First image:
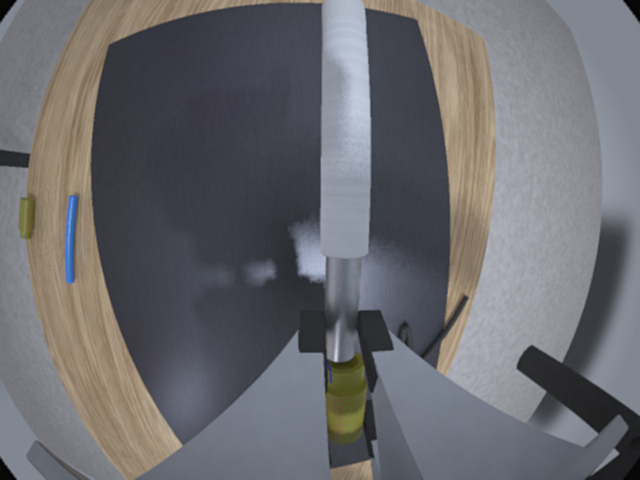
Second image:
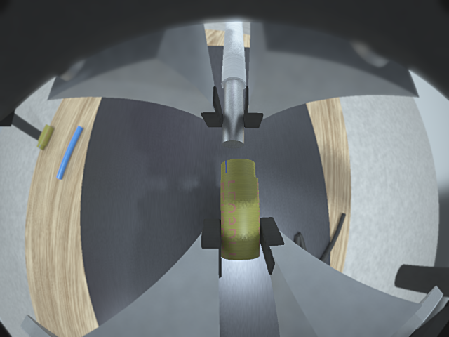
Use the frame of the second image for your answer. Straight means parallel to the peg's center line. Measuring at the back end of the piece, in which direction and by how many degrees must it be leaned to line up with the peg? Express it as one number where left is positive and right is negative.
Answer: +3°

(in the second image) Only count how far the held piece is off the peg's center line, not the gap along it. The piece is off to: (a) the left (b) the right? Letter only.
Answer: b

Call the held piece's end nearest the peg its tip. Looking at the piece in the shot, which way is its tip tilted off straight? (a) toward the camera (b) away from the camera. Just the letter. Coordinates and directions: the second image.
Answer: b

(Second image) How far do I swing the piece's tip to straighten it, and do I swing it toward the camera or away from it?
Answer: 3°, toward the camera

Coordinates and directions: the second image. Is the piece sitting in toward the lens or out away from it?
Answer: out

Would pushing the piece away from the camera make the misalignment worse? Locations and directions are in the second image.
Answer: Yes
